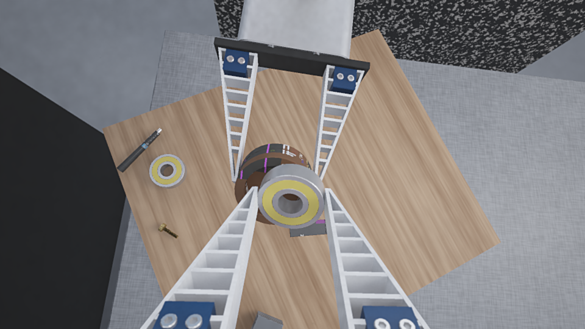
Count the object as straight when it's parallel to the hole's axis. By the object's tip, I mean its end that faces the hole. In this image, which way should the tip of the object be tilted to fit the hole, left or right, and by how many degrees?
Left, 6 degrees

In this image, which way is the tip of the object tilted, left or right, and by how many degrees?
Right, 6 degrees

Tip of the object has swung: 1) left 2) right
2

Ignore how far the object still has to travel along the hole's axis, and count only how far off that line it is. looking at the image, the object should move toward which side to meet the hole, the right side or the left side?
the left side

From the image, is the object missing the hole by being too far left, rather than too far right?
No

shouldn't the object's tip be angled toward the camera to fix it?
no

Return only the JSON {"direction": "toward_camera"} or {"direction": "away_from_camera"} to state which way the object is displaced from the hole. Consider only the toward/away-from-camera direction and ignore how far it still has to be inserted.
{"direction": "toward_camera"}

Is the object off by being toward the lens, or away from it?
Toward the lens, 9.6 mm.

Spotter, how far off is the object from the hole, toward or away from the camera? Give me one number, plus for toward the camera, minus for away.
+9.6 mm
